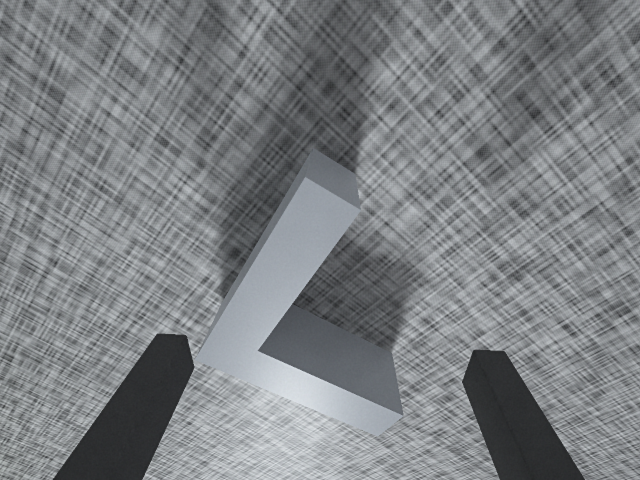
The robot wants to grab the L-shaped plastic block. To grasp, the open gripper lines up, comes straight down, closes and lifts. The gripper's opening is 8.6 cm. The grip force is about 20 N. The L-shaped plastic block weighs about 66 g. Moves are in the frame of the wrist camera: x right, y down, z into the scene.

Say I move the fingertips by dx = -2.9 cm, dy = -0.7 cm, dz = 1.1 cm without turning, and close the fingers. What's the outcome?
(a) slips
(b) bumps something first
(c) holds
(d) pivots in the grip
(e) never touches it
c
